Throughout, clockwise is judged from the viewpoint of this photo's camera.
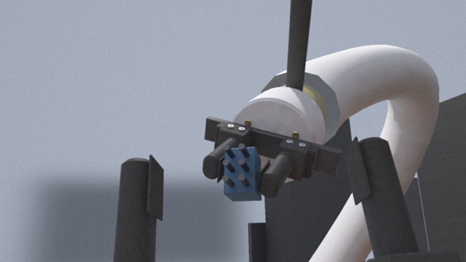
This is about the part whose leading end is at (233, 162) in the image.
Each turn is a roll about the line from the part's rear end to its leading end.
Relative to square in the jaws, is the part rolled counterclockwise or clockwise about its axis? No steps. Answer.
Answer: Counterclockwise

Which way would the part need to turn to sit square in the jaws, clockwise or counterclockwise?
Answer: Clockwise
